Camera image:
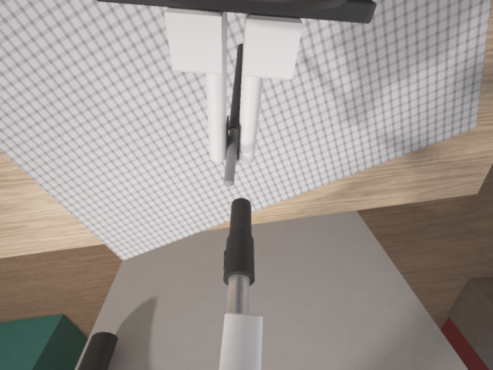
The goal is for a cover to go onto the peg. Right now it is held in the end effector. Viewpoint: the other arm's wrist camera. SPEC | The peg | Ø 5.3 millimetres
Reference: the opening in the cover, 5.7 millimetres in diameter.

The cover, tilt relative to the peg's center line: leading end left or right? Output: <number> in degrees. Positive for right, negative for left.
-1

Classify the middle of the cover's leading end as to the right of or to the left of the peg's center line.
right

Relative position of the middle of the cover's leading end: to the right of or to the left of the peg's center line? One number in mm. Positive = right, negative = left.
7.0

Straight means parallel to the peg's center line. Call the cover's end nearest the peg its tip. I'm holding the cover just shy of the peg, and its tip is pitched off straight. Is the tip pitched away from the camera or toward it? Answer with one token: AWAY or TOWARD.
AWAY

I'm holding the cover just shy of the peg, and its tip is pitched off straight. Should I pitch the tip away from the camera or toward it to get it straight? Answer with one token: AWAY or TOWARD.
TOWARD

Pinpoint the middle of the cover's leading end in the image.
(241, 204)

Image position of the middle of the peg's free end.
(228, 185)

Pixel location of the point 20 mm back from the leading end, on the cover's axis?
(240, 238)

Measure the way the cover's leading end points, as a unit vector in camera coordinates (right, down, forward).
[0.00, -0.63, 0.77]

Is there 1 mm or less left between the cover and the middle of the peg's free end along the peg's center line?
no

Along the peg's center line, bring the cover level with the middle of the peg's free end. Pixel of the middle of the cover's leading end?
(242, 188)
